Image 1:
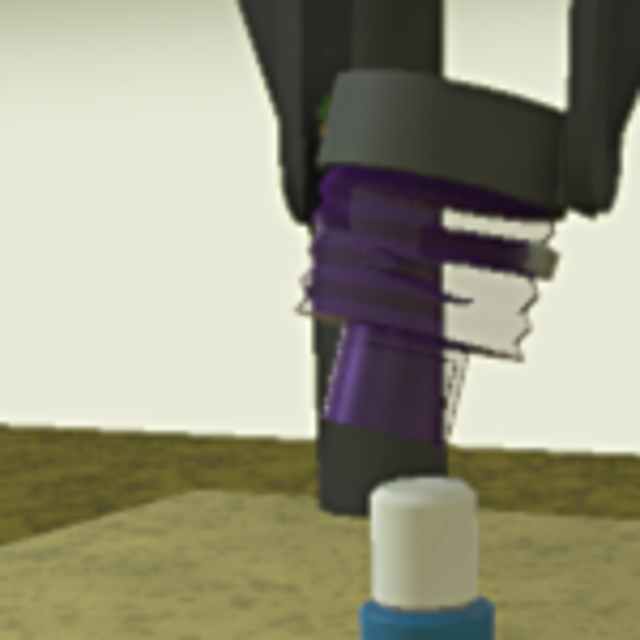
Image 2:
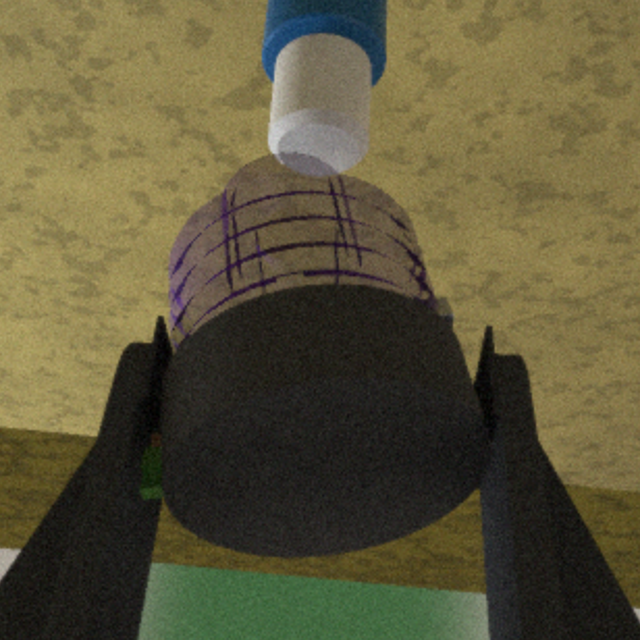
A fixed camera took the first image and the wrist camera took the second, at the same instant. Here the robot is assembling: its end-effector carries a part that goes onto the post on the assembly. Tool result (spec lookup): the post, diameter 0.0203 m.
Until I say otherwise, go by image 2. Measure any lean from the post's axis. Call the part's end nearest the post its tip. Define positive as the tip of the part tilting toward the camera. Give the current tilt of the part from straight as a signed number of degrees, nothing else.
-14

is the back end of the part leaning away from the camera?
no

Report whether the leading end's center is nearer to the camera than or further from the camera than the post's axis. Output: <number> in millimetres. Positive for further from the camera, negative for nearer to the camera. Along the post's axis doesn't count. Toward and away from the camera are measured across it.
3.6

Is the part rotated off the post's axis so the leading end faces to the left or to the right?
left

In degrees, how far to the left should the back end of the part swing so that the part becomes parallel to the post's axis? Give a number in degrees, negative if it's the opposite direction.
10
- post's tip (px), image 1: (423,485)
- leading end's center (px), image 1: (385,433)
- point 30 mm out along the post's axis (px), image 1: (418,330)
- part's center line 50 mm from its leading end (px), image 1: (445,173)
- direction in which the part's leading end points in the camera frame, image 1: [-0.21, 0.97, 0.13]
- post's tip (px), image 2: (317,151)
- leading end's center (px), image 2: (283,202)
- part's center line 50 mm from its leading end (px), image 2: (316,408)
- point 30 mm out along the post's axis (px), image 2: (309,280)
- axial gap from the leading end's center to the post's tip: 10.7 mm
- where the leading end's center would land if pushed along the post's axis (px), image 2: (287,160)
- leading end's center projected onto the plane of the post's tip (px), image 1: (386,487)

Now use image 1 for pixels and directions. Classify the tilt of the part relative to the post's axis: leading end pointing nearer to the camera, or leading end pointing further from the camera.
nearer

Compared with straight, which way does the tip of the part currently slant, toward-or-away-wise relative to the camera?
Toward the camera
